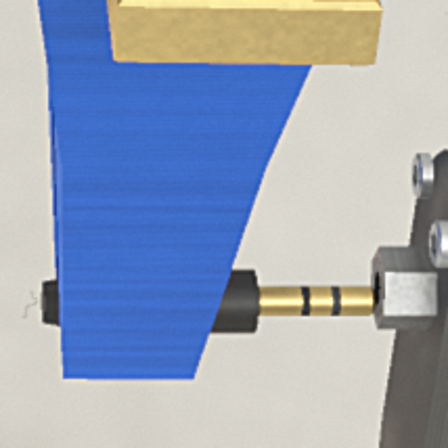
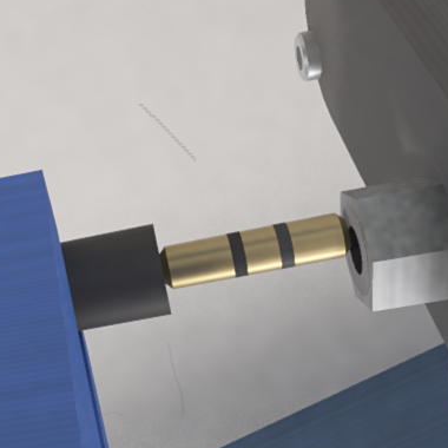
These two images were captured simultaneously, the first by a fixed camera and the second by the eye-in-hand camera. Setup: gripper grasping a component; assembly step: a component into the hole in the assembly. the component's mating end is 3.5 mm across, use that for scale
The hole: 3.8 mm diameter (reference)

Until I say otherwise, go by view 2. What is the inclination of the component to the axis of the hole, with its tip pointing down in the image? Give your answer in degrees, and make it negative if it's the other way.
-1.0
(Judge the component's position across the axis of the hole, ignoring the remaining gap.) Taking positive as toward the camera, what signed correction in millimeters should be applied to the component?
+1.4 mm
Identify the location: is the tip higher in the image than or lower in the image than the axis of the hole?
higher
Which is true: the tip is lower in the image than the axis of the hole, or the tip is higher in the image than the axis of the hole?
higher
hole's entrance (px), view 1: [377, 287]
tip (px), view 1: [374, 300]
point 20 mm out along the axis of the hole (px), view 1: [204, 286]
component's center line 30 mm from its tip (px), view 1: [115, 302]
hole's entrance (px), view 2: [355, 250]
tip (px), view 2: [346, 233]
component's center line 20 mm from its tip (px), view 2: [87, 283]
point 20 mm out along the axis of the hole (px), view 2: [90, 295]
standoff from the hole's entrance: 0.0002 m
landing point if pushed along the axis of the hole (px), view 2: [348, 233]
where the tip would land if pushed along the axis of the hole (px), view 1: [375, 300]
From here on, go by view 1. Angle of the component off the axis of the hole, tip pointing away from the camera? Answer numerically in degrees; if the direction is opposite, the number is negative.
1.0
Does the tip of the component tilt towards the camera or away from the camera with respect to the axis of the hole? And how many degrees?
away, 1.0°
